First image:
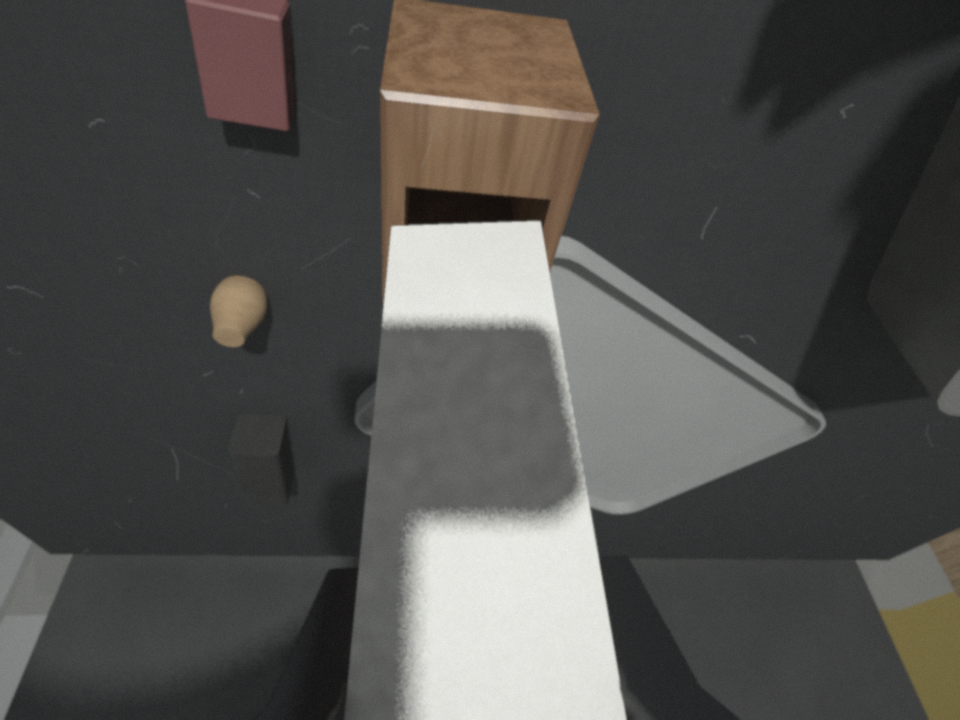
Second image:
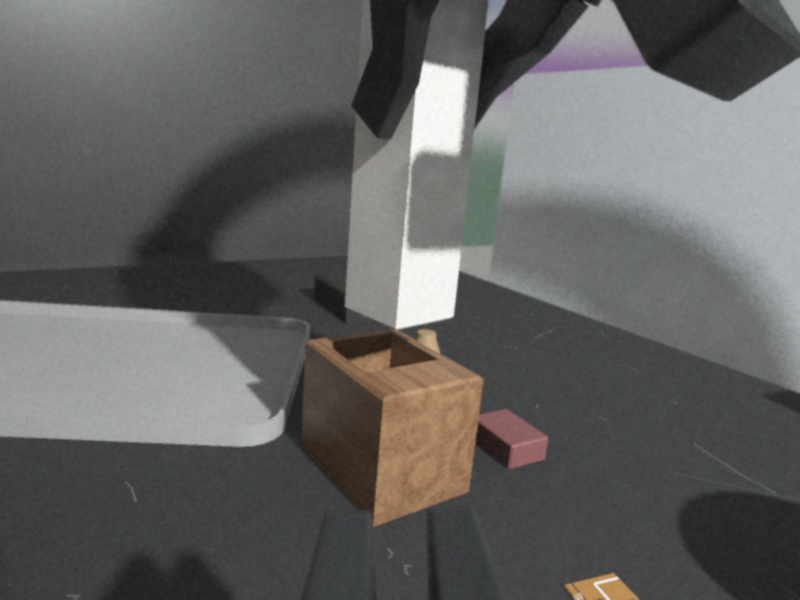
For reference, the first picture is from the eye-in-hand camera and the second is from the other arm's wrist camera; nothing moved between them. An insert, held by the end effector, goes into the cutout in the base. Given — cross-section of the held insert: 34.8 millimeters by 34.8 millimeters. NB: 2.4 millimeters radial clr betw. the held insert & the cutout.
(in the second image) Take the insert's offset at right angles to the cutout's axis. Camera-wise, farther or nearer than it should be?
Nearer
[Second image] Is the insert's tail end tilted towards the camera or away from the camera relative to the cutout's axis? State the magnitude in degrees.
0°
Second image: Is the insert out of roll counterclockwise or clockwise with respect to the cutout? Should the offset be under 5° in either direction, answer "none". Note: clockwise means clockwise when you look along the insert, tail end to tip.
Counterclockwise
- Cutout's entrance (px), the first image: (470, 249)
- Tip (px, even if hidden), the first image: (468, 275)
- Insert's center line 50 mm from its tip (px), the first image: (474, 444)
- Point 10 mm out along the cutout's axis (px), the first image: (471, 273)
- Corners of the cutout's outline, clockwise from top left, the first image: (405, 186), (551, 199), (523, 300), (402, 292)
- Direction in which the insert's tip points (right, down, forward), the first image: [-0.04, -0.79, 0.62]
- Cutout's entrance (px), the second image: (380, 350)
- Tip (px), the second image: (398, 313)
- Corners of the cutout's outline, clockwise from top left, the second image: (323, 342), (392, 332), (439, 359), (365, 372)
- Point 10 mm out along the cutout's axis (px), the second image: (382, 330)
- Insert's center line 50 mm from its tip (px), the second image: (408, 203)
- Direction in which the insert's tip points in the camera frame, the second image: [-0.08, 0.96, 0.27]
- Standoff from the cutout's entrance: 0.0208 m
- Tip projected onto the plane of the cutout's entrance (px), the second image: (395, 356)
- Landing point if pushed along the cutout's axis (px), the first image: (466, 224)
